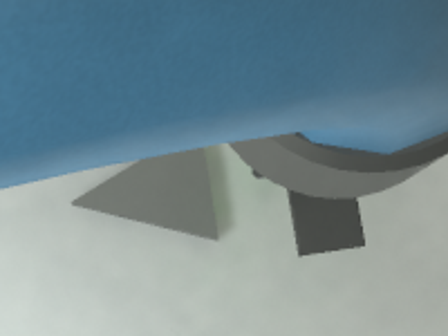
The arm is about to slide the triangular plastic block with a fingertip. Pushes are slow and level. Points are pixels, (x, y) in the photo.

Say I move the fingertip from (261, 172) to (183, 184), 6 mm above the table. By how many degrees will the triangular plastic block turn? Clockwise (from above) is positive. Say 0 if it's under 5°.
0
